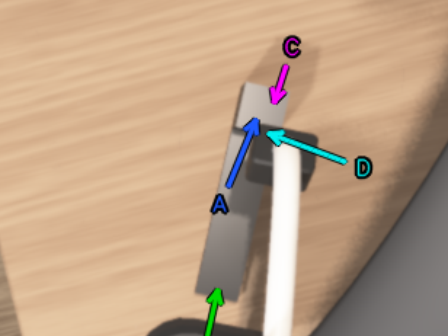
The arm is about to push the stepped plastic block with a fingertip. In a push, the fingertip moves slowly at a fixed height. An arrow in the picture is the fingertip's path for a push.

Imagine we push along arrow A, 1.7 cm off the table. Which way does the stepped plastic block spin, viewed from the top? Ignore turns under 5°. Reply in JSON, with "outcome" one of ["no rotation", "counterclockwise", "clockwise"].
{"outcome": "no rotation"}
